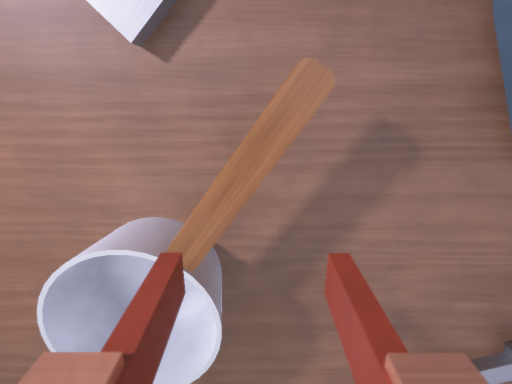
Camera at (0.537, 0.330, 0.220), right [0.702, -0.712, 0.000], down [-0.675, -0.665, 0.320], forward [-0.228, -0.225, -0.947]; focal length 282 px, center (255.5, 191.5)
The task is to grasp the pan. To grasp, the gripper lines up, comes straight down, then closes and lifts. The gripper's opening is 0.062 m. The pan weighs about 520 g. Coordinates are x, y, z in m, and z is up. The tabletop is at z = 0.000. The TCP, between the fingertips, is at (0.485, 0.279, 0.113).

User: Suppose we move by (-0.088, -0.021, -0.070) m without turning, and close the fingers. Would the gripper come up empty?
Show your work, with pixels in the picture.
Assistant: Open fingertips: (154, 304) and (235, 304)
Their height above the table: 0.044 m
Way in: clear.
The fingers overlap it by 0.023 m from their tips.
Width at the pads: 0.006 m
Once gripped, the pads press on it about 10° from head-on.
Weight: about 520 g
Center of mass: (157, 283), 0.053 m horizontally from the middle of where it's gripped
The pads can hold that.
Answer: No.
